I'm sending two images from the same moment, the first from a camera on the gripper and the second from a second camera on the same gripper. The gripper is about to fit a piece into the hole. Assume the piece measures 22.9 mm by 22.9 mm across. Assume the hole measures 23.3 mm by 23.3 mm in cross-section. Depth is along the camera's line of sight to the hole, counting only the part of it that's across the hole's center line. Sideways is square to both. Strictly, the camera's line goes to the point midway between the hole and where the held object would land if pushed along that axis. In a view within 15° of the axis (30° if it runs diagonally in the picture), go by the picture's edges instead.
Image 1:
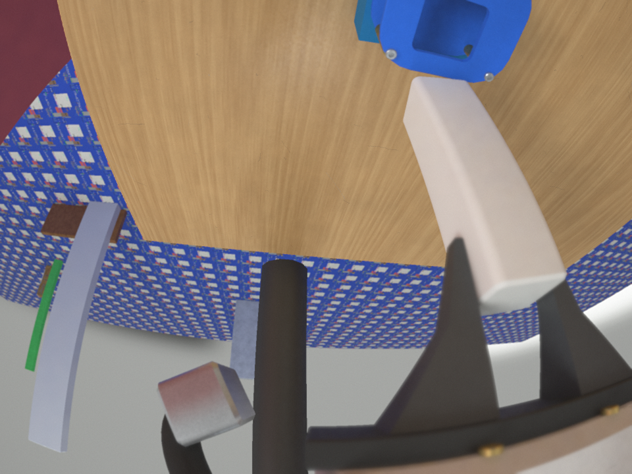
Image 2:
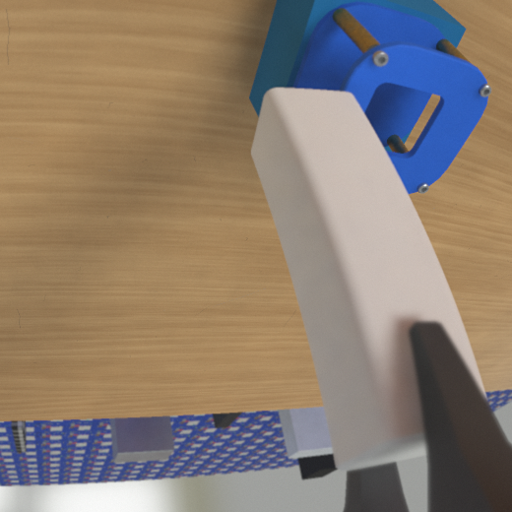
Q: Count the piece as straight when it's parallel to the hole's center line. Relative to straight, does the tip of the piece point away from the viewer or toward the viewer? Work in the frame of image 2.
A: toward

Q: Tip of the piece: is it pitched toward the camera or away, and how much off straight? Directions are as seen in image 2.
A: Toward, 3°

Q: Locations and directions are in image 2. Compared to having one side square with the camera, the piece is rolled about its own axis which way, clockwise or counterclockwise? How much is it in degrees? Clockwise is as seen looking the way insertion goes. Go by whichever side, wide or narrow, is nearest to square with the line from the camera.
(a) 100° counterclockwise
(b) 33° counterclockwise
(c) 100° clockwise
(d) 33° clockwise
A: d

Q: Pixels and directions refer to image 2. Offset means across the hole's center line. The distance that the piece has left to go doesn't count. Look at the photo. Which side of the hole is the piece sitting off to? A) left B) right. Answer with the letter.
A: A

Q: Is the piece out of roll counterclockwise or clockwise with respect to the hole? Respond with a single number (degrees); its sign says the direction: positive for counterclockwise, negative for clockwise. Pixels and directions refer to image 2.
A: 6

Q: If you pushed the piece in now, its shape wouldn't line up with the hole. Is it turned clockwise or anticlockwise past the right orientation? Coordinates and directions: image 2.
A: It's turned anticlockwise past it.
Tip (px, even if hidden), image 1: (434, 101)
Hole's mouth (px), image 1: (450, 28)
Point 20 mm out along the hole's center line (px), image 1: (471, 55)
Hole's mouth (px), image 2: (397, 123)
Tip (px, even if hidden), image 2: (300, 123)
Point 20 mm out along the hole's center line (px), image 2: (432, 175)
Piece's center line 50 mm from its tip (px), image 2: (373, 303)
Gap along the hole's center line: 0.28 cm
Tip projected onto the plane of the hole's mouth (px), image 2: (296, 116)
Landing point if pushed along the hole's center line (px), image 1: (433, 97)
